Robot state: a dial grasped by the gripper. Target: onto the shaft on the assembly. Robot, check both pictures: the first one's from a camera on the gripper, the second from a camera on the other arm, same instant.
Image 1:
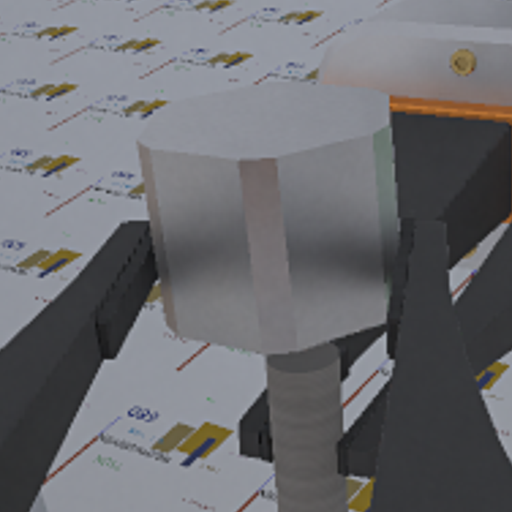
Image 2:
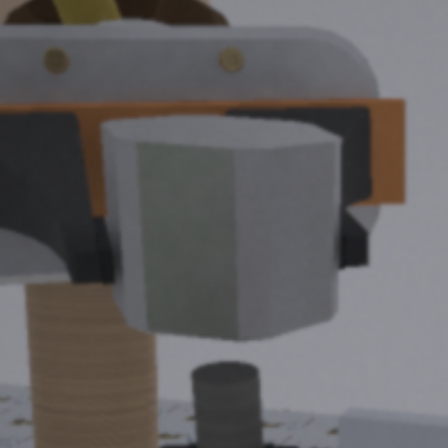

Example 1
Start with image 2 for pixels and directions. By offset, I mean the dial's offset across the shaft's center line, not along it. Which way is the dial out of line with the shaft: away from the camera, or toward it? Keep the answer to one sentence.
It is out of line away from the camera.

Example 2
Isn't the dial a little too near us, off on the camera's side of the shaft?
No

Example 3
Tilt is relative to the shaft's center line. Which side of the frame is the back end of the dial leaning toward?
Right

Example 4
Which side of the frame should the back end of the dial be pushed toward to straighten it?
Left

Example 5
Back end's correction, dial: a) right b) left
b

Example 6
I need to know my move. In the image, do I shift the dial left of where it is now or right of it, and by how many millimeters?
Left of it, 0.6 mm

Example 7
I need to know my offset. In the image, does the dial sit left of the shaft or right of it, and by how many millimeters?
Right of it, 0.6 mm
